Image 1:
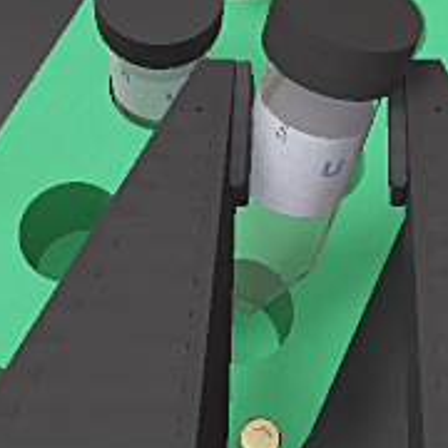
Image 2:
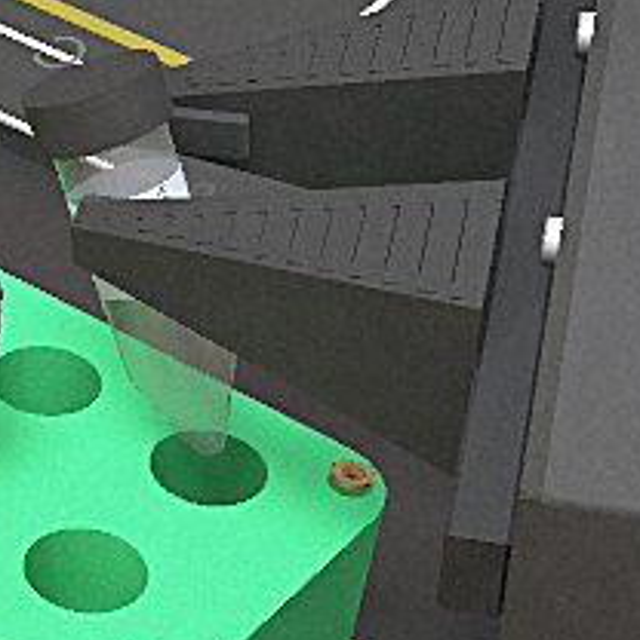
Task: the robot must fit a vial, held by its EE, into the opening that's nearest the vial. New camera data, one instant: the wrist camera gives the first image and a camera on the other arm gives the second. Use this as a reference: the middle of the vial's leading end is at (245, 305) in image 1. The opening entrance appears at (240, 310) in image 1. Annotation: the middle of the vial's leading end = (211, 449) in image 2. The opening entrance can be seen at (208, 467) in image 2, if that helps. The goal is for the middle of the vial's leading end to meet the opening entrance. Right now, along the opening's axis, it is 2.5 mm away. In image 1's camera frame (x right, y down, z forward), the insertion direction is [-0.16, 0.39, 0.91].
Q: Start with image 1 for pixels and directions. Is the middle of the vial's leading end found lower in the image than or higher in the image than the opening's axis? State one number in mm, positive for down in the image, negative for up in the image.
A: -0.1

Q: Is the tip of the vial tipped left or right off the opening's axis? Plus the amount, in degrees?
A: Left, 8.5°

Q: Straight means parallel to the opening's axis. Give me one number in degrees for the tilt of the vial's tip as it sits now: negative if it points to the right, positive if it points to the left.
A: +8.5°

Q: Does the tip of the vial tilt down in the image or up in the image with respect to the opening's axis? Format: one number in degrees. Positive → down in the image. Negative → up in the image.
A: 26.0

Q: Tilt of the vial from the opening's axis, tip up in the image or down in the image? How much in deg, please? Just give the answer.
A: Down, 26.0°

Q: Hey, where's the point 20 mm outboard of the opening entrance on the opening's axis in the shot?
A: (252, 267)

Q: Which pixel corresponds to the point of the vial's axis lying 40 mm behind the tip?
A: (329, 64)

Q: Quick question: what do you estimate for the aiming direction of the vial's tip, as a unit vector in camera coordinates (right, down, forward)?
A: [-0.29, 0.74, 0.61]

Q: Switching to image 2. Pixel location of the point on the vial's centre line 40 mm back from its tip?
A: (109, 142)

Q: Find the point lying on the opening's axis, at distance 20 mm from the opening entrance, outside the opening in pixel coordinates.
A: (232, 334)

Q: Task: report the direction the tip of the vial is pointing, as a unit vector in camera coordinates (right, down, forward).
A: [0.34, 0.86, 0.37]

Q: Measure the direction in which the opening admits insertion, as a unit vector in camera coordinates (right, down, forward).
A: [-0.04, 0.77, 0.64]

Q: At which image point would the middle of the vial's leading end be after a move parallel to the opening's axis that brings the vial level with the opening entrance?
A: (208, 465)

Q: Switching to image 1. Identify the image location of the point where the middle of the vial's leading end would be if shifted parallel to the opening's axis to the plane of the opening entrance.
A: (243, 310)
